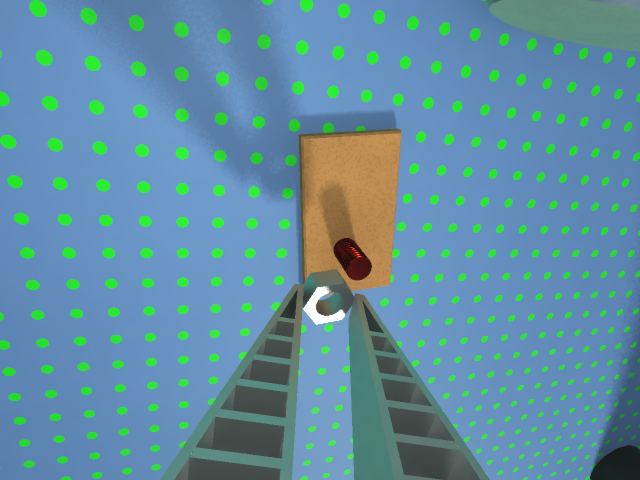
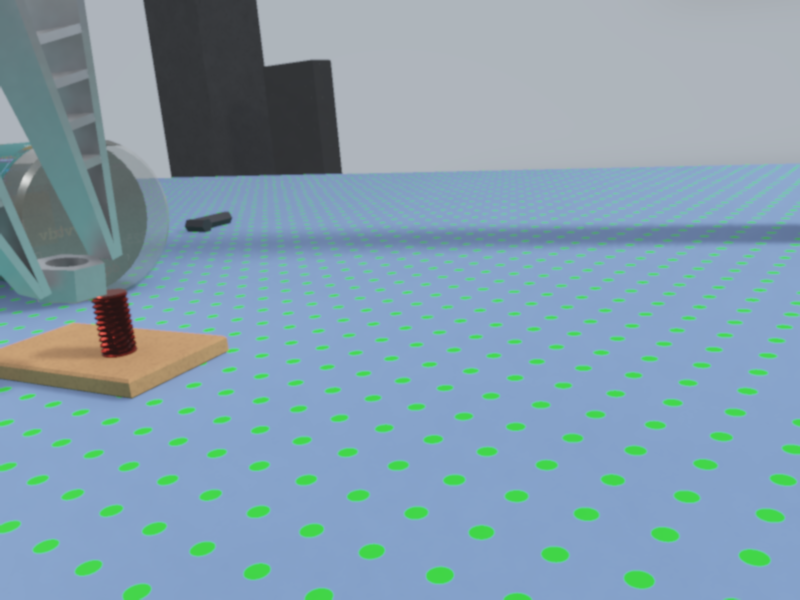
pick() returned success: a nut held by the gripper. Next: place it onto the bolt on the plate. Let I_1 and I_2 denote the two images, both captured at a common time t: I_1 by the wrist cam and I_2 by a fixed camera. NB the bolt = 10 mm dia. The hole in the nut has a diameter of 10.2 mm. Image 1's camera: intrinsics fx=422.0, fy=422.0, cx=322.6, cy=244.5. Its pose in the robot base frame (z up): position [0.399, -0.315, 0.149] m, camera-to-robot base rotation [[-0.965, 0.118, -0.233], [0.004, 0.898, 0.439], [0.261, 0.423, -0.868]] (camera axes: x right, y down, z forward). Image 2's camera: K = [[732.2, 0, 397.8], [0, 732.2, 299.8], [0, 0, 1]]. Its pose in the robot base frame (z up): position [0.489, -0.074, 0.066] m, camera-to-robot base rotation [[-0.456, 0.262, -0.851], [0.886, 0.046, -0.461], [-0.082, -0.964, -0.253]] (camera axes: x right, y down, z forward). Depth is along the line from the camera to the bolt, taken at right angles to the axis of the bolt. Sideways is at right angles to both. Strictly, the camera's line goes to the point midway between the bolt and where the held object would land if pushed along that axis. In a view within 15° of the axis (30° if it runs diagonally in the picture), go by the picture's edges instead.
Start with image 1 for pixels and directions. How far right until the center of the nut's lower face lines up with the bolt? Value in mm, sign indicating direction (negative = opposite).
14.8

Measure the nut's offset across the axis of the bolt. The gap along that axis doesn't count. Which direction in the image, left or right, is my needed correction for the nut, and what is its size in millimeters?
Right, 14.8 mm

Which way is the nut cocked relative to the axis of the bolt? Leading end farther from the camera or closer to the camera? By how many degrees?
Closer, 7°

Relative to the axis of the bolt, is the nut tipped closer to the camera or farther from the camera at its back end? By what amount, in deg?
Farther, 7°
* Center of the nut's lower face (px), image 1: (322, 288)
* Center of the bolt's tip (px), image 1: (359, 269)
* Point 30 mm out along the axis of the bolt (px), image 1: (393, 316)
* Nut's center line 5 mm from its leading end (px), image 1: (327, 297)
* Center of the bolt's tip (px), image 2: (108, 292)
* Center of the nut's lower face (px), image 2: (70, 294)
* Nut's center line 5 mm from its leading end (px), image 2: (68, 275)
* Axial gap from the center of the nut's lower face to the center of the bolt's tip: 3.6 mm
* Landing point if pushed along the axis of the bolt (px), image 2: (72, 307)
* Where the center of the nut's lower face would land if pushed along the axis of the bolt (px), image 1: (320, 283)
